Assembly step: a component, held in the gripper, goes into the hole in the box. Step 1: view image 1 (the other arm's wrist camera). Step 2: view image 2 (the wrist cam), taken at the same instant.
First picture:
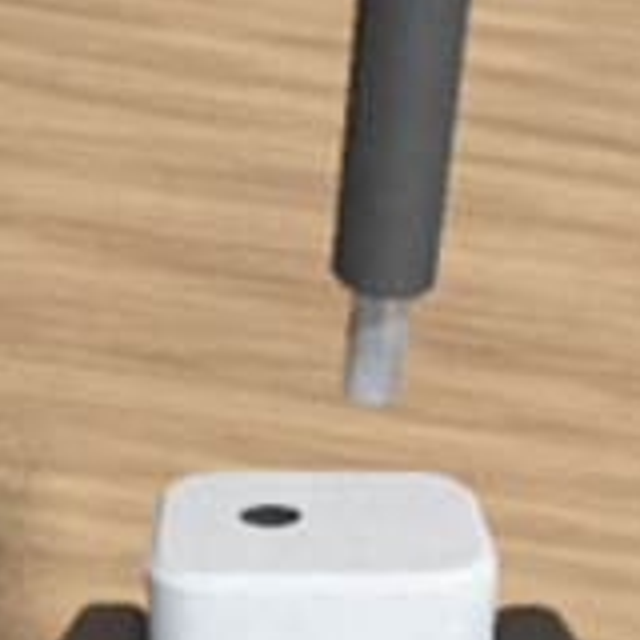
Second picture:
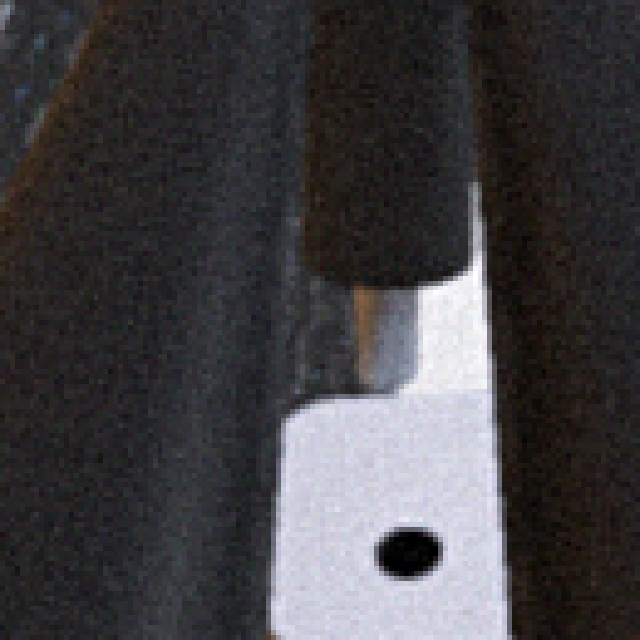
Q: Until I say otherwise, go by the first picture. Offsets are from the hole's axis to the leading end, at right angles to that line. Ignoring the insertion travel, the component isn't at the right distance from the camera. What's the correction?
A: Bring it closer to the camera.
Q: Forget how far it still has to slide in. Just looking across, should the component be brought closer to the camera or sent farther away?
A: closer
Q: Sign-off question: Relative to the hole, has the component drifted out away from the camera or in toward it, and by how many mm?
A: Out away from the camera, 0.8 mm
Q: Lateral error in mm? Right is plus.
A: 9.0 mm
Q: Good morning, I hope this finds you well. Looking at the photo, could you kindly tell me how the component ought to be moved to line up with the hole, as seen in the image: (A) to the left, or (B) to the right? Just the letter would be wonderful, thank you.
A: A
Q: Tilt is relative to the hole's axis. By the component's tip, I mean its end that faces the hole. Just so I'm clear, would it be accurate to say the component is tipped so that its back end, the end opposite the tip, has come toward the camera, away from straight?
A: Yes
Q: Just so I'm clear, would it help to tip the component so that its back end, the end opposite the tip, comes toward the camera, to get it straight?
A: No
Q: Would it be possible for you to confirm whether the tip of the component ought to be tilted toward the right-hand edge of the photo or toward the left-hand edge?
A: It ought to be tilted toward the right-hand edge.
